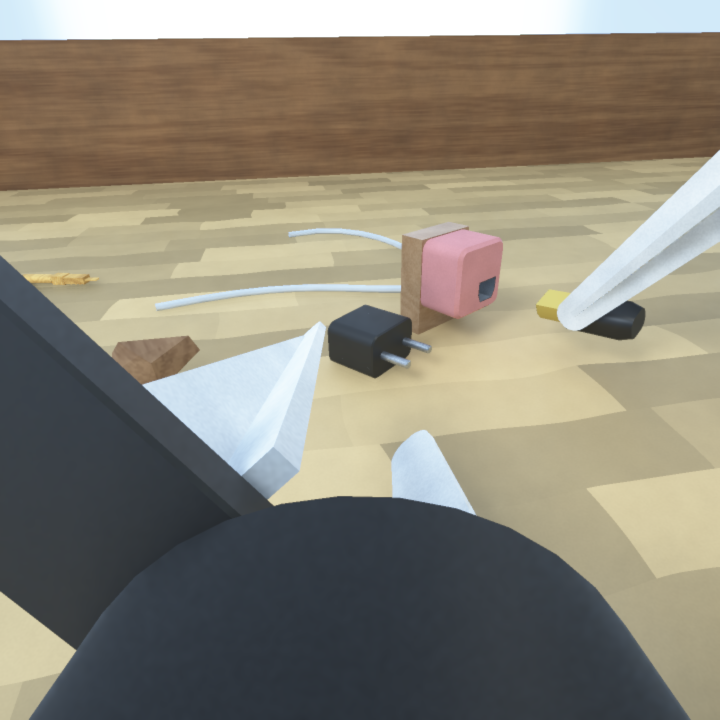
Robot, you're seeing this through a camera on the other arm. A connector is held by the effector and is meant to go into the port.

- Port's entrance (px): x=486, y=289
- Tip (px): x=543, y=304
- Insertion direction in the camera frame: [-0.66, -0.35, 0.66]
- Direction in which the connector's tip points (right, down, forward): [-0.66, -0.26, 0.71]
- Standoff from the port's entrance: 27 mm
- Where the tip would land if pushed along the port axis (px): x=502, y=291
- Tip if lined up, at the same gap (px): x=528, y=303
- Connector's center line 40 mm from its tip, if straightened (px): x=616, y=327
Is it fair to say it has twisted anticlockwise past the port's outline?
Yes
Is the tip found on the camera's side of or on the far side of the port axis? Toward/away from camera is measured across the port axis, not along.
Far side
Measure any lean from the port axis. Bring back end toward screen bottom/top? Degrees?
Toward screen bottom, 5.6°
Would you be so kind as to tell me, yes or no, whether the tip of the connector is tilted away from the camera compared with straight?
Yes
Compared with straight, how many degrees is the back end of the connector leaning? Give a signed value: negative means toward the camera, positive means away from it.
-2.2°
